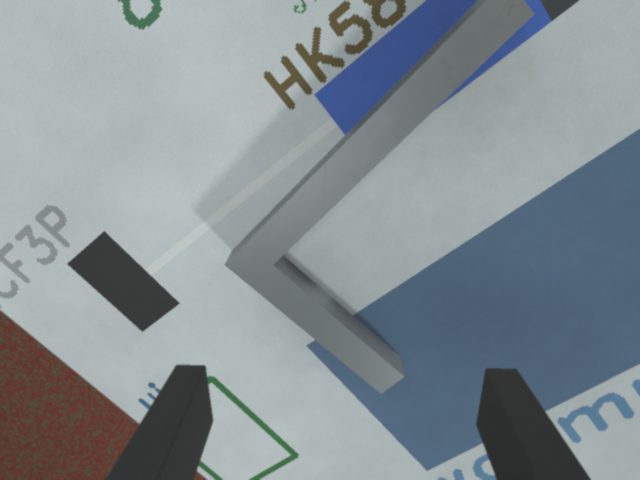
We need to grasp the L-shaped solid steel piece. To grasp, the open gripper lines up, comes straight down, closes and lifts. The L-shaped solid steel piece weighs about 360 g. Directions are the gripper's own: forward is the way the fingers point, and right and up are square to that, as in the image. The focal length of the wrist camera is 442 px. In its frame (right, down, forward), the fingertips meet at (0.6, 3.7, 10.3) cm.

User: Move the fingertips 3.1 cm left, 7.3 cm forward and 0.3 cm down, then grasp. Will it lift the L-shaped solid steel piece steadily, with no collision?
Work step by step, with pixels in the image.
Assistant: Open fingertips: (180, 267) and (341, 268)
Their height above the table: 2.1 cm
Way in: clear.
Between the pads: nothing. They close 0.7 cm short of it.
Answer: No

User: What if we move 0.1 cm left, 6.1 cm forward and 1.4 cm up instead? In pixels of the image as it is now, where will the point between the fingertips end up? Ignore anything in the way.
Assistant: (337, 239)

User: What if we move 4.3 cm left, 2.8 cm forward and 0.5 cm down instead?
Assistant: (198, 340)

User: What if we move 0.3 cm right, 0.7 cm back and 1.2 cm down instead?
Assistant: (358, 459)
